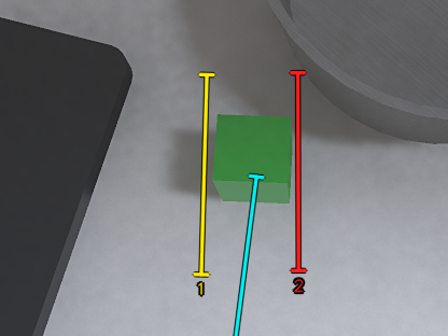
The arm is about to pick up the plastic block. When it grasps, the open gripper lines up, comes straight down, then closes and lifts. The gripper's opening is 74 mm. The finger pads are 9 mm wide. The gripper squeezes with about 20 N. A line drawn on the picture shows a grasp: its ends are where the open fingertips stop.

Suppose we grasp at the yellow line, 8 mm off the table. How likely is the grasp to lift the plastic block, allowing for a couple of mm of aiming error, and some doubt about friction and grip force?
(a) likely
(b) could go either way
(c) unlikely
c
